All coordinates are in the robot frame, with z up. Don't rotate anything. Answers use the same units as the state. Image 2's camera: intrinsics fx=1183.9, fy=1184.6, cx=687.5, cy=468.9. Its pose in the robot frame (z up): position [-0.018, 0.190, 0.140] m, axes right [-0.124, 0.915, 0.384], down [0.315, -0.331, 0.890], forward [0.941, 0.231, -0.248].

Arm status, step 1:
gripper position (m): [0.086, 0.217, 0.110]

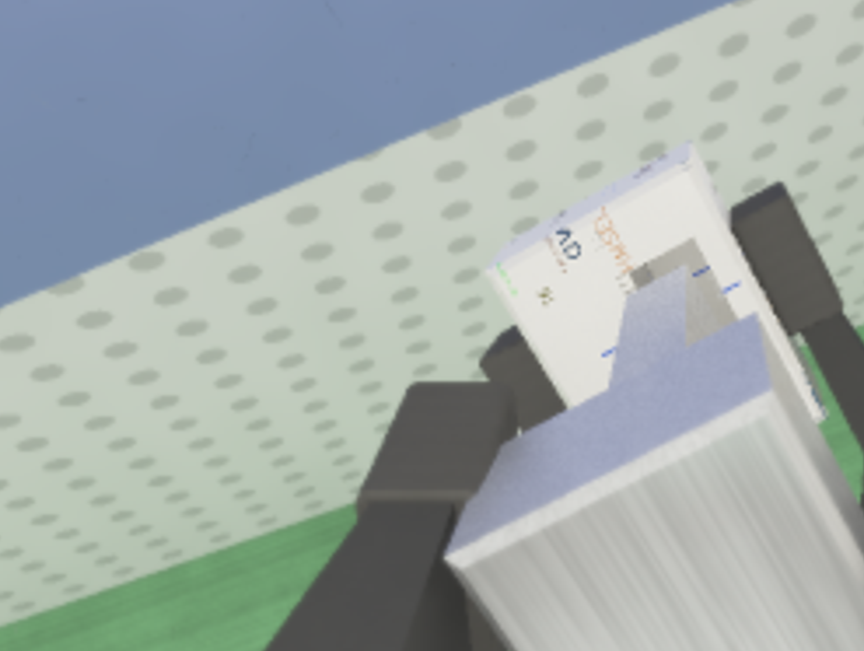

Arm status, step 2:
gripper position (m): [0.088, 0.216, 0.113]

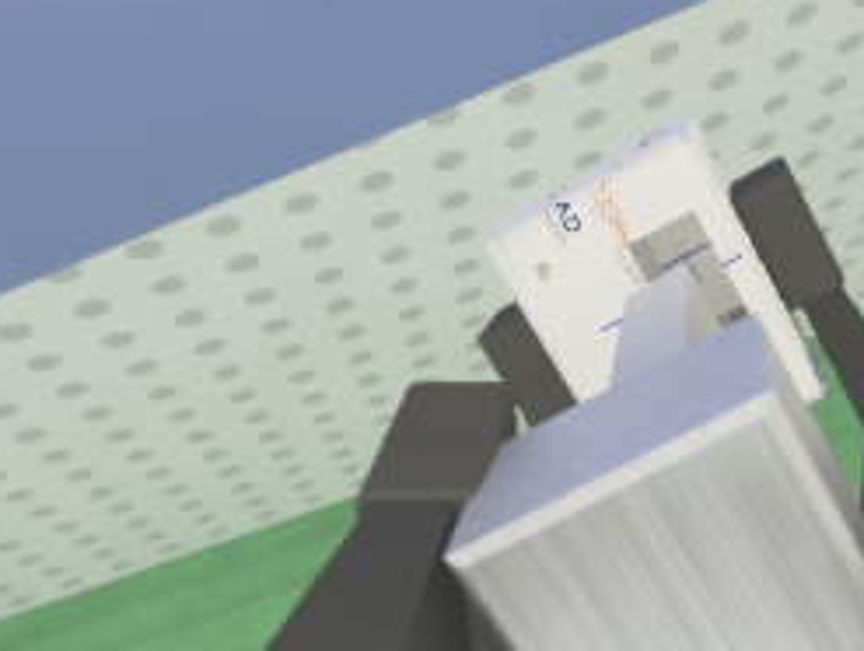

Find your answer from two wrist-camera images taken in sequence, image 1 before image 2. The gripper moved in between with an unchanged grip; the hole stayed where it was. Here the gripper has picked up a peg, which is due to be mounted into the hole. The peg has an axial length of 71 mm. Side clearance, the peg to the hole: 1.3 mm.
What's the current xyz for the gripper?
[0.088, 0.216, 0.113]
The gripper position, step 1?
[0.086, 0.217, 0.110]
